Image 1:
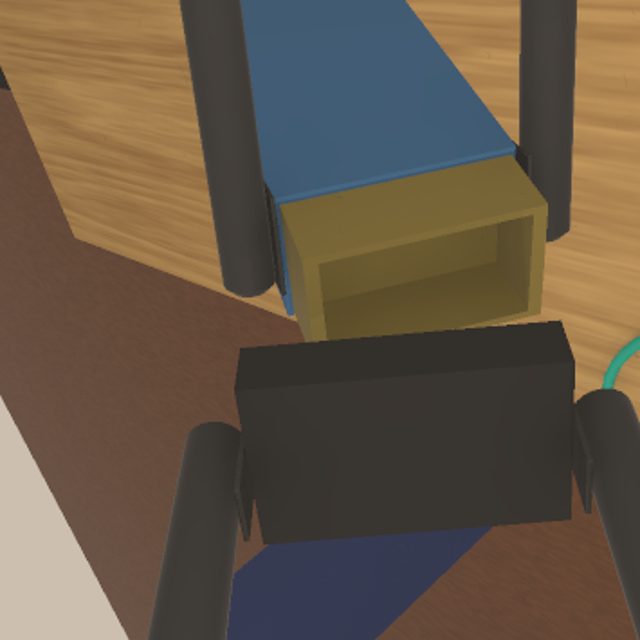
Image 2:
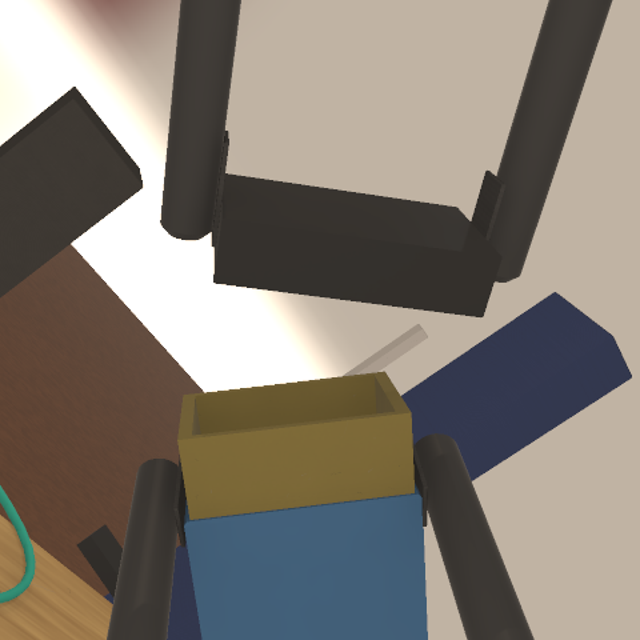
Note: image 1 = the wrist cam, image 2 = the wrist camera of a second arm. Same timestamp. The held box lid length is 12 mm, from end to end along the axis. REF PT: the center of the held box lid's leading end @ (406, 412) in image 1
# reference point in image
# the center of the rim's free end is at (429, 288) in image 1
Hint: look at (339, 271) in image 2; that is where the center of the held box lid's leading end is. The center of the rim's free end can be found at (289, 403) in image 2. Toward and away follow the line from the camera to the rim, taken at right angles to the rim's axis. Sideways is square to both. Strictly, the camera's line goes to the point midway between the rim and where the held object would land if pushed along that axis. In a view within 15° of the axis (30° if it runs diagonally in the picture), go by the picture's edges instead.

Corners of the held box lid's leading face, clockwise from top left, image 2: (214, 229), (442, 260), (482, 318), (213, 284)
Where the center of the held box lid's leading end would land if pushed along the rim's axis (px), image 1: (362, 316)
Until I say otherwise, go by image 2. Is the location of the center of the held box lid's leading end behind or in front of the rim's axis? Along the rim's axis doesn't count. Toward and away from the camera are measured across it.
Behind
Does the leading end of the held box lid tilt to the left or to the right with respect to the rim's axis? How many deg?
Left, 15.1°
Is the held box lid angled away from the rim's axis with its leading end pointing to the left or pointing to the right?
Left
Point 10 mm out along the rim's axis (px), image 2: (284, 358)
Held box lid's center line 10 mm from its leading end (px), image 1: (409, 449)
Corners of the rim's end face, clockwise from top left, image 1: (302, 260), (548, 204), (540, 313), (315, 369)
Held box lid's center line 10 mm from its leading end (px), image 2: (349, 223)
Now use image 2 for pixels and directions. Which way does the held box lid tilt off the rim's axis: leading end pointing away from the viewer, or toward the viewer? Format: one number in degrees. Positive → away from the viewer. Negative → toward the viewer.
8.9
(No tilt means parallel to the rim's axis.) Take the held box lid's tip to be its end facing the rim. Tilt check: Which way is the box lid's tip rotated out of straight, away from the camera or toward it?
The tip is rotated 8.9° away from the camera.
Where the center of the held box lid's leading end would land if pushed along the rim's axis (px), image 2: (348, 391)
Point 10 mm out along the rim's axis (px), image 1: (447, 321)
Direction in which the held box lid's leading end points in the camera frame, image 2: [-0.16, 0.86, 0.49]
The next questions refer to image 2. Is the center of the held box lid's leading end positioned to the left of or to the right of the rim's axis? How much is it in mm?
Right, 12.8 mm
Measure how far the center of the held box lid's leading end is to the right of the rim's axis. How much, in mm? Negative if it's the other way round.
12.8
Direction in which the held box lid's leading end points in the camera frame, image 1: [-0.02, -0.55, 0.83]
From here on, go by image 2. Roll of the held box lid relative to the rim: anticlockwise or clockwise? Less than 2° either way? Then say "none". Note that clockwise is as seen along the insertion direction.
none
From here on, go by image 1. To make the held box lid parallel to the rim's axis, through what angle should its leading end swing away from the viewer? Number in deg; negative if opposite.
-14.1
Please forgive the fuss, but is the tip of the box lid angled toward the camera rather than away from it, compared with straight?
No
